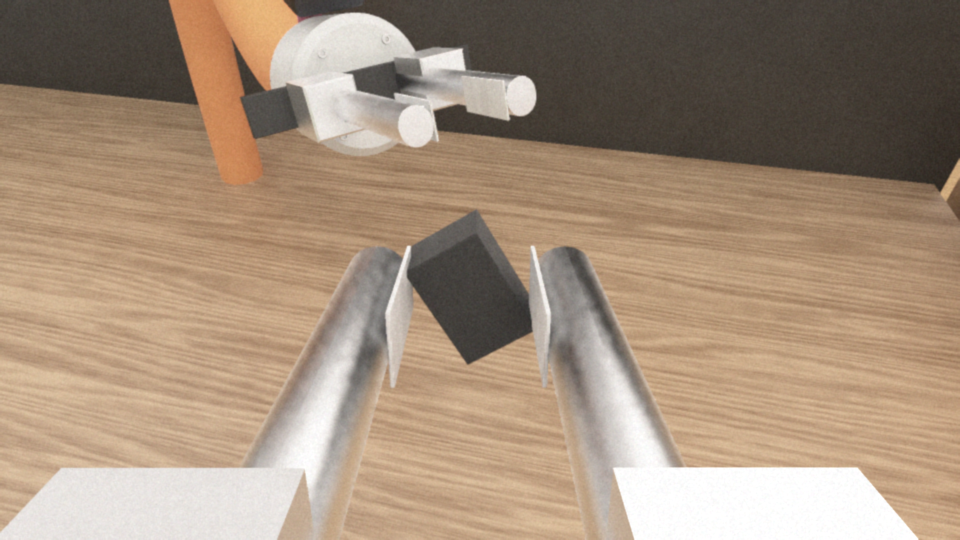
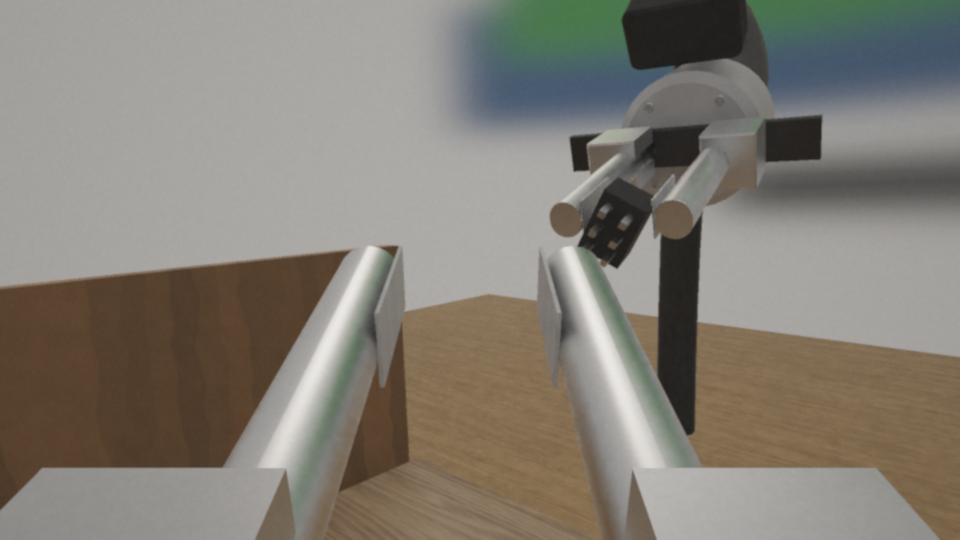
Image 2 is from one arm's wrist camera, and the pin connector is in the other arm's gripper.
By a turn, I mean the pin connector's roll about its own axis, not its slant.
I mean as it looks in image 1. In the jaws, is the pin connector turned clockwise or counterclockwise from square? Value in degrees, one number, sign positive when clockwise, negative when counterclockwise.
-31
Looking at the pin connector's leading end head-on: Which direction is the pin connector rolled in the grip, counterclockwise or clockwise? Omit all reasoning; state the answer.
clockwise
